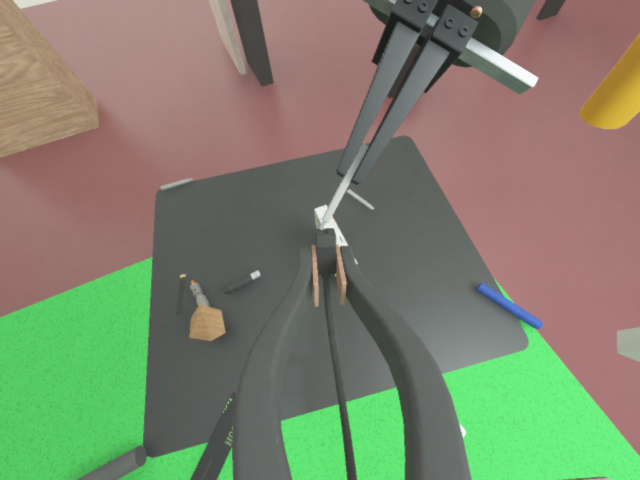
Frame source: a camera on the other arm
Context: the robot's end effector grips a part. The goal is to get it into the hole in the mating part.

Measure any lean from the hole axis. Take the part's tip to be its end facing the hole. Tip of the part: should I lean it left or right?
Right.
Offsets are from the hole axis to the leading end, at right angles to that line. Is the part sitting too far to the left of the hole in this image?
Yes
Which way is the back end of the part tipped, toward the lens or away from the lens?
Away from the lens
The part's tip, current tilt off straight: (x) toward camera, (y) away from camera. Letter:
x
